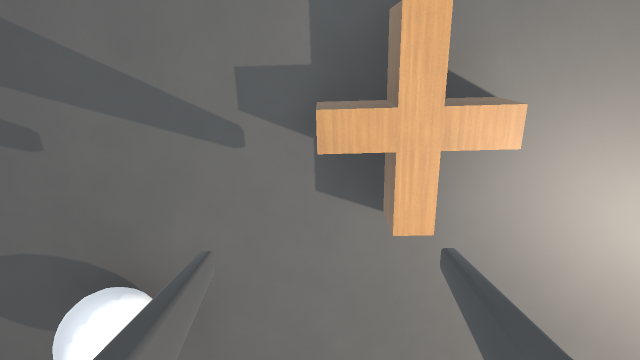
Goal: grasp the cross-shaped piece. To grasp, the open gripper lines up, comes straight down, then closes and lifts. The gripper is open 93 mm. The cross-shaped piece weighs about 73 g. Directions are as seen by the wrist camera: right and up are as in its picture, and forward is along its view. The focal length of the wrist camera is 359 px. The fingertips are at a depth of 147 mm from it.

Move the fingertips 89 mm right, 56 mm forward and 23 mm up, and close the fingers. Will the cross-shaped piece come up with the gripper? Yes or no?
No

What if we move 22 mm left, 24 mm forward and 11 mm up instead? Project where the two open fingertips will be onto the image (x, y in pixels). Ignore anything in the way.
(182, 225) and (376, 222)
